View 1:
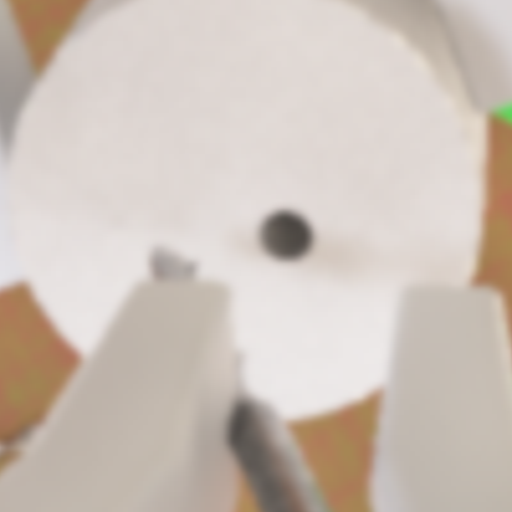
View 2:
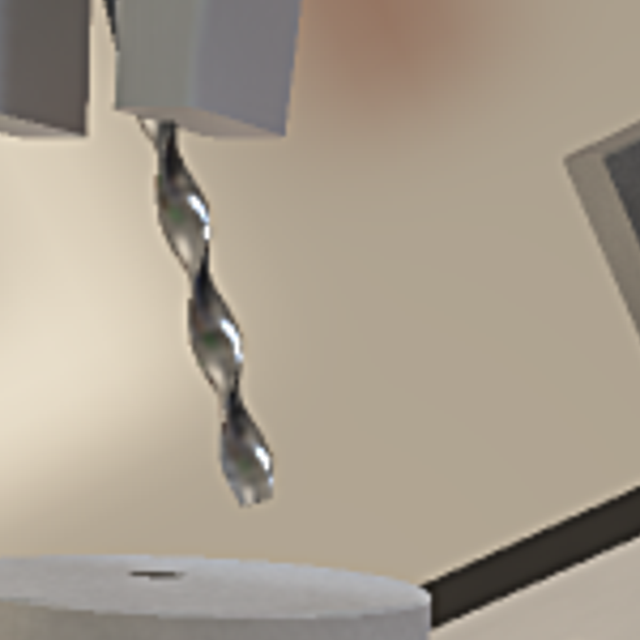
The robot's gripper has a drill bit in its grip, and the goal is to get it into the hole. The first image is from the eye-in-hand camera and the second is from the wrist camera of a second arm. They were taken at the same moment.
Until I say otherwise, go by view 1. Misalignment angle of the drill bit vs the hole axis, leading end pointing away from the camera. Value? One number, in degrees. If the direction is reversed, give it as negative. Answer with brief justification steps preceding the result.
Leading end at (171, 260)
30 mm back along its center line: (252, 425)
If it were straight, that would be at (98, 453)
The difference has a component of 61.1 px nearer to the camera
At about 15.26 px/mm, that's 61.1 / 15.26 = 4.0 mm
Its tail end leans asin(4.0 / 30) = 8° that way, so its leading end points further from the camera
Answer: +8
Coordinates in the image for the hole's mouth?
(286, 236)
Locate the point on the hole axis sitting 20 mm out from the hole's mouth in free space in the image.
(256, 349)
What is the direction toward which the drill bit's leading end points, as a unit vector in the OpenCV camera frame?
[-0.25, -0.32, 0.91]
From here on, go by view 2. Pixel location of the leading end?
(256, 503)
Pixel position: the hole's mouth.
(157, 574)
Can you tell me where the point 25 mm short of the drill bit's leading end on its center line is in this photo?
(166, 144)
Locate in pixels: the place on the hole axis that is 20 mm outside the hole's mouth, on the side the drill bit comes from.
(168, 286)
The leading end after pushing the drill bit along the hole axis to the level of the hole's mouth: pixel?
(253, 583)
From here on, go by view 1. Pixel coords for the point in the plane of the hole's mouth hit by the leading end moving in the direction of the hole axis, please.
(181, 231)
